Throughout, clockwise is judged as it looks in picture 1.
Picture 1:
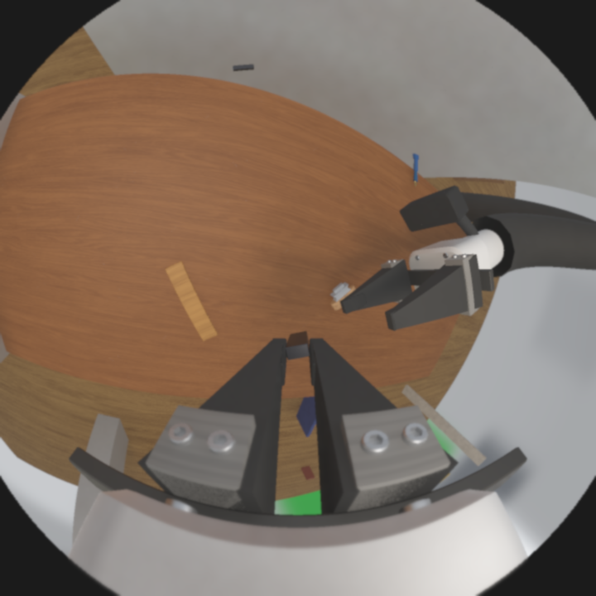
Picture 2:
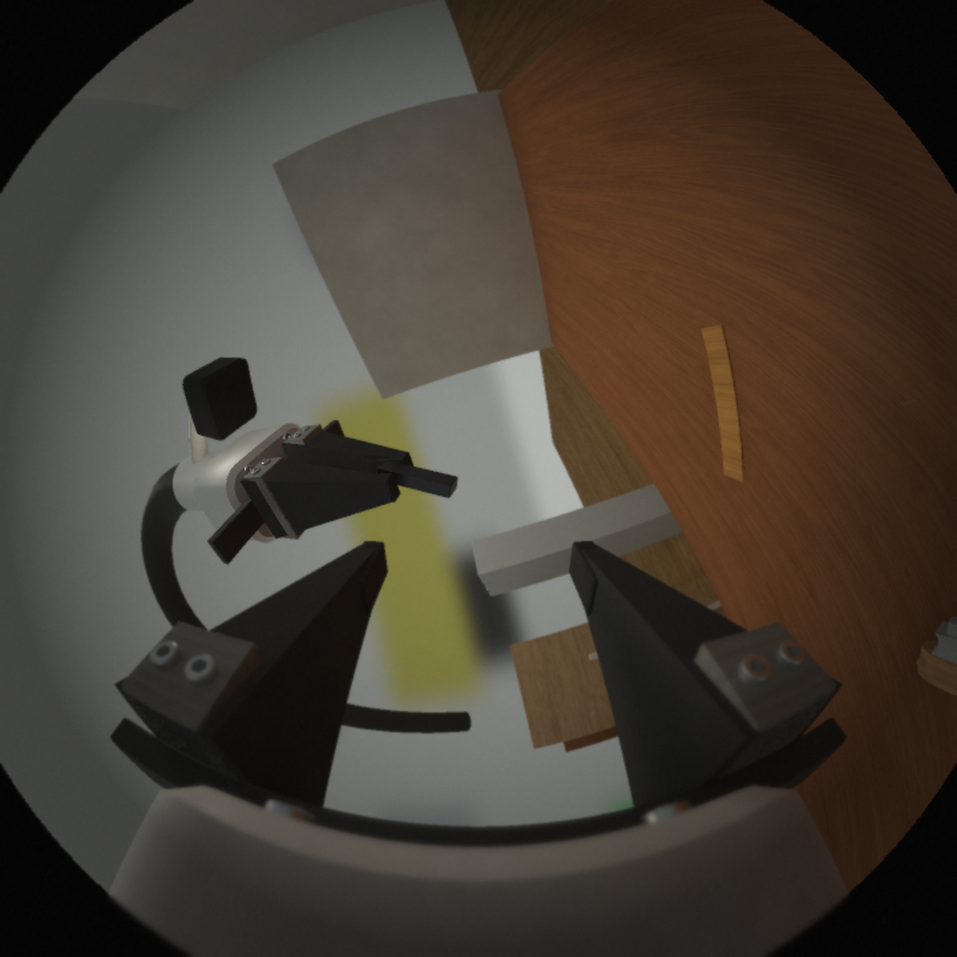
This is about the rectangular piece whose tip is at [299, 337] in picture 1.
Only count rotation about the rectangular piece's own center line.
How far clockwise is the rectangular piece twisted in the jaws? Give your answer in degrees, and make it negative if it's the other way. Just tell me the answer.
-12

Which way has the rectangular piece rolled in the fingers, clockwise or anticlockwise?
Anticlockwise

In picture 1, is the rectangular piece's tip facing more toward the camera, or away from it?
Away
